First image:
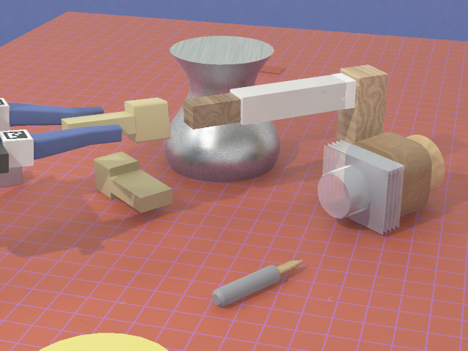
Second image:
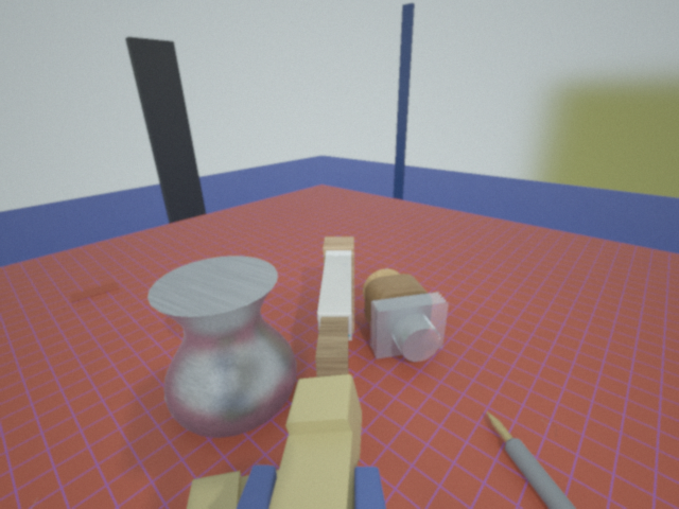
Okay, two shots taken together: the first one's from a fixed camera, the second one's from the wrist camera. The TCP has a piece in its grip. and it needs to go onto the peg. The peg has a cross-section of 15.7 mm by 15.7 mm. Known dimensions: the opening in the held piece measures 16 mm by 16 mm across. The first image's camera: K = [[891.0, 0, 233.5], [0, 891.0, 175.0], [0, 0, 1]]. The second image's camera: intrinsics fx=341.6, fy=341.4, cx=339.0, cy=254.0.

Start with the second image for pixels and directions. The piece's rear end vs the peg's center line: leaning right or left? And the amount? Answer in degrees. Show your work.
Leading end at [330, 397]
30 mm back along its center line: [320, 461]
If it were straight, that would be at [326, 461]
The difference has a component of 6.3 px left
At about 2.72 px/mm, that's 6.3 / 2.72 = 2.3 mm
Its rear end leans asin(2.3 / 30) = 4° that way, so its leading end points right
So: Left, 4°
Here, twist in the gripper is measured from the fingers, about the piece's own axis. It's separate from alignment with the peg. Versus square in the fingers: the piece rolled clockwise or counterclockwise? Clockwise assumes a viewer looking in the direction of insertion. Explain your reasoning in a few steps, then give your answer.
Across its leading end, its midline runs from [304, 399] to [357, 394]
Square in the fingers, that would run from [303, 395] to [357, 398]
So it's rolled about 12° counterclockwise
So: Counterclockwise
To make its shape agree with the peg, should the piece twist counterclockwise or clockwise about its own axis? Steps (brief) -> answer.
Across its leading end, its midline runs from [304, 399] to [357, 394]
Matched to the peg, that would run from [303, 395] to [357, 398]
So it's rolled about 12° counterclockwise
So: Clockwise
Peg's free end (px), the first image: [188, 114]
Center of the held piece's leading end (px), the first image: [164, 117]
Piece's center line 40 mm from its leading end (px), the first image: [103, 125]
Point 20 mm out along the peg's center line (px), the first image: [159, 118]
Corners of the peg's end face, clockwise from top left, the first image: [183, 99], [192, 106], [193, 129], [183, 121]
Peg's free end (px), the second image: [332, 370]
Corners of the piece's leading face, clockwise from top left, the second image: [297, 378], [351, 373], [362, 414], [311, 418]
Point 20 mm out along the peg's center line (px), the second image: [330, 402]
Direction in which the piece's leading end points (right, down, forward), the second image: [0.10, -0.42, 0.90]
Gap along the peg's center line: 16.9 mm
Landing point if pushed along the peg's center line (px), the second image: [332, 369]
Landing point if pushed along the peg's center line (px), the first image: [188, 114]
